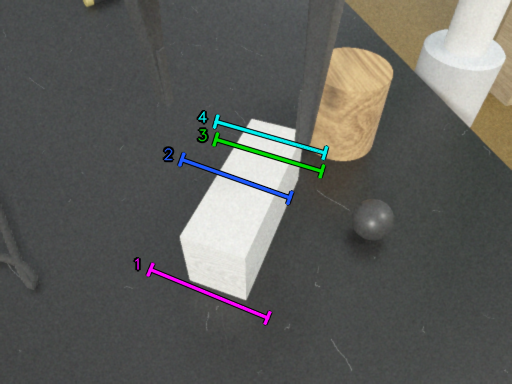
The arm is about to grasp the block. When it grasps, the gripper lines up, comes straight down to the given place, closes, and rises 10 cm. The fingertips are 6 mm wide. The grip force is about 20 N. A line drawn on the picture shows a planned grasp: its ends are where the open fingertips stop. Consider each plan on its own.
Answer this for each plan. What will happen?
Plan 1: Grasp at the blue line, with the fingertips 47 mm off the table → It's held firmly, and lifts cleanly.
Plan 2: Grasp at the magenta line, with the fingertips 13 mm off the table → The fingers miss it, and close on air.
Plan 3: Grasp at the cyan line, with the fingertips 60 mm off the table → The fingers miss it, and close on air.
